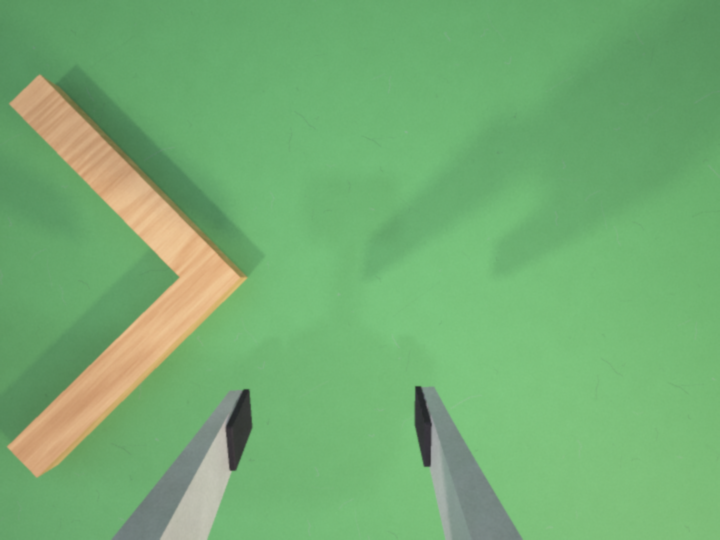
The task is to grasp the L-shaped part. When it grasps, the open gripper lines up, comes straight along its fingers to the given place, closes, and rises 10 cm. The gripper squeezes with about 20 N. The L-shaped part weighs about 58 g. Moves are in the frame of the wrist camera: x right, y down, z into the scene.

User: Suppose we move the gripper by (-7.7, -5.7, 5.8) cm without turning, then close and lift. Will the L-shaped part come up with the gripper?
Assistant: No.

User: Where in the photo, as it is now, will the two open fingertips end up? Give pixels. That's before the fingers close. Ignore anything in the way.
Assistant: (126, 260) and (248, 258)
